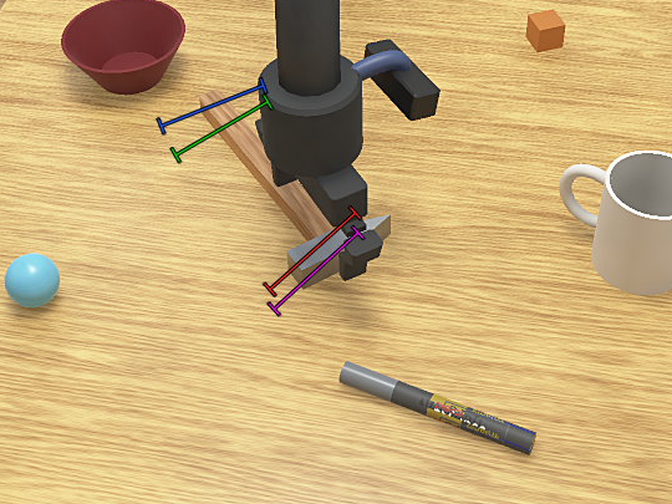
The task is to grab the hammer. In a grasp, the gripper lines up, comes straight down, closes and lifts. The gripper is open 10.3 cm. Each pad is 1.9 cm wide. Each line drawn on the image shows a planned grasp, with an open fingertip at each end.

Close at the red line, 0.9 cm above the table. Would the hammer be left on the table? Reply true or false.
false
